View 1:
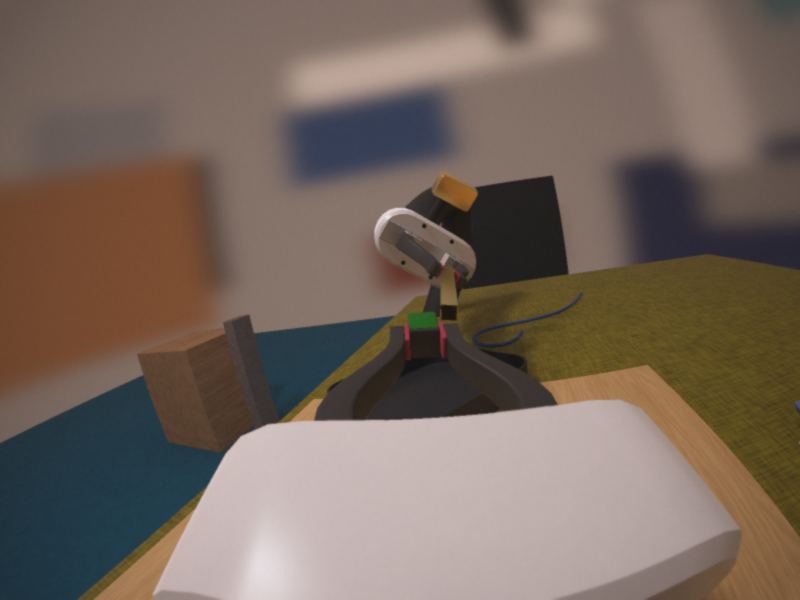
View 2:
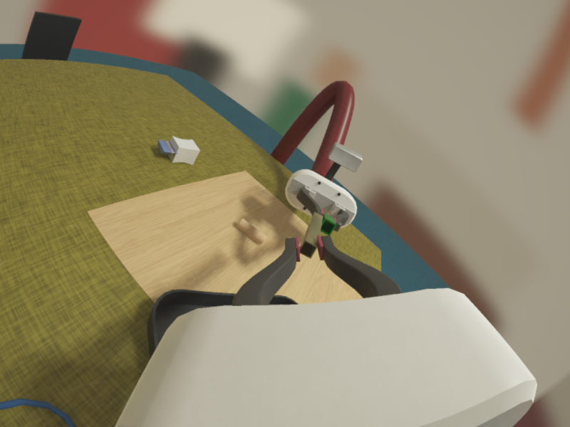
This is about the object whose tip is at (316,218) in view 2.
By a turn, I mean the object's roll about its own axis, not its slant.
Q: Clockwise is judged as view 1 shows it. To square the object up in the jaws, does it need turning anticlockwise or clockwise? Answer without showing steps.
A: Clockwise
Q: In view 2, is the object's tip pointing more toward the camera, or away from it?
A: Away
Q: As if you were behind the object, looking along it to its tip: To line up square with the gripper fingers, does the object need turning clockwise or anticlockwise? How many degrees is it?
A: 30° anticlockwise
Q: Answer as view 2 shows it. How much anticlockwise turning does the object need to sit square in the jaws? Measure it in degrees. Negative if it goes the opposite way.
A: +30
